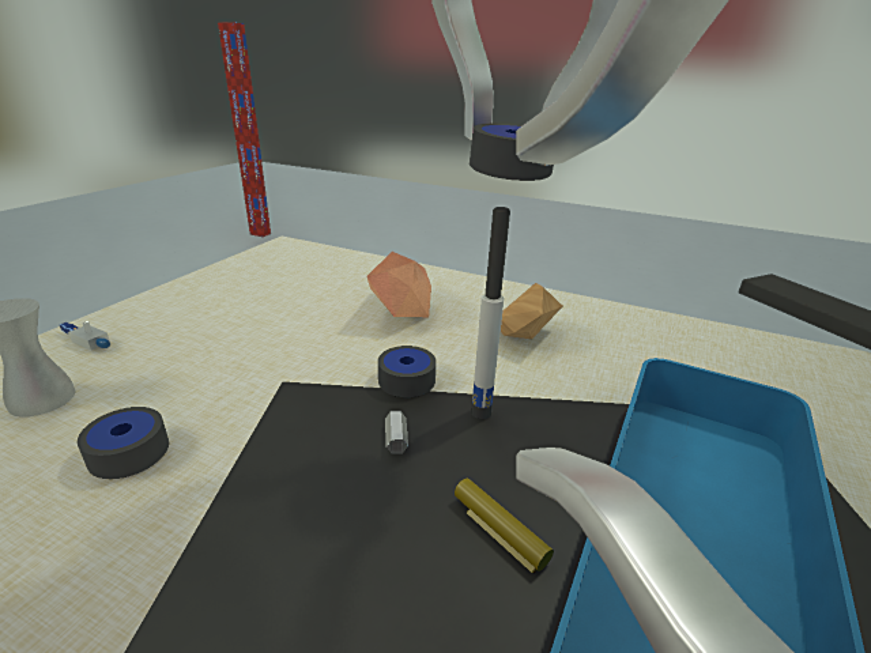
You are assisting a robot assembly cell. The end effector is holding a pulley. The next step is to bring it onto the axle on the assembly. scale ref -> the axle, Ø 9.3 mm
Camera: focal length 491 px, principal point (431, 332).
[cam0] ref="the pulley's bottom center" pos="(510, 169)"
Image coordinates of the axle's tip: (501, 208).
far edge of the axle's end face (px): (502, 206)
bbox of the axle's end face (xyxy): [494, 206, 509, 210]
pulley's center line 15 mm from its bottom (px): (515, 137)
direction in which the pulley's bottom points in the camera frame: [-0.08, 0.84, 0.54]
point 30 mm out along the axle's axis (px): (507, 148)
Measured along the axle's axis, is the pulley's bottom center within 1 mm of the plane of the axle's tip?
no
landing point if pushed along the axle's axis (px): (505, 210)
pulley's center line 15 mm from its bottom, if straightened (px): (513, 137)
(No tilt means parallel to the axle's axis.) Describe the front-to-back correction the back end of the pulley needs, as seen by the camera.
Leaning away from the camera
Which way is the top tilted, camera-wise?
Toward the camera.
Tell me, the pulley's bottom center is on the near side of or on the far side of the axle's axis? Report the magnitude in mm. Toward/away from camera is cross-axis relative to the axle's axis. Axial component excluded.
Hard to tell from this view: probably between 12.0 mm to the near side and 0.0 mm. A closer look or another angle would help.
